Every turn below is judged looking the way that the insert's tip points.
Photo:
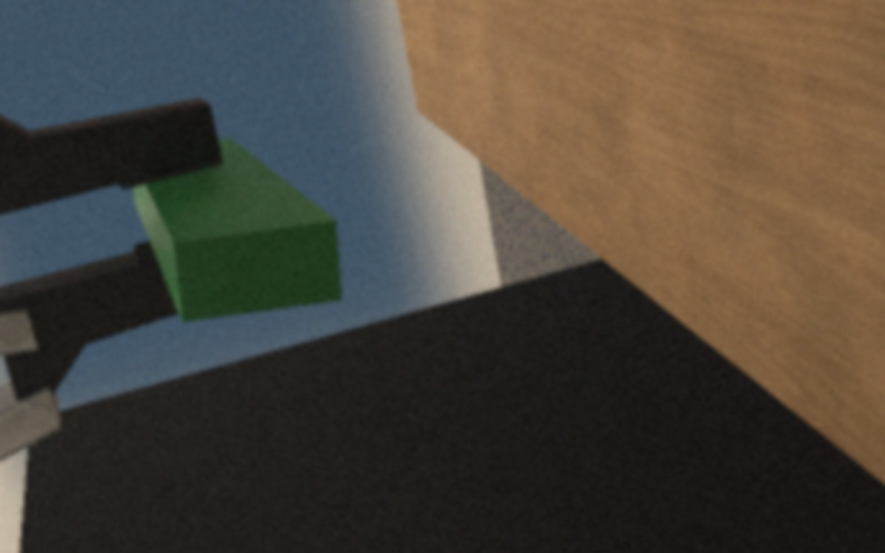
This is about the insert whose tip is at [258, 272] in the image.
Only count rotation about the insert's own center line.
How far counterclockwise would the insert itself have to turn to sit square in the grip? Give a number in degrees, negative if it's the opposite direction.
-7
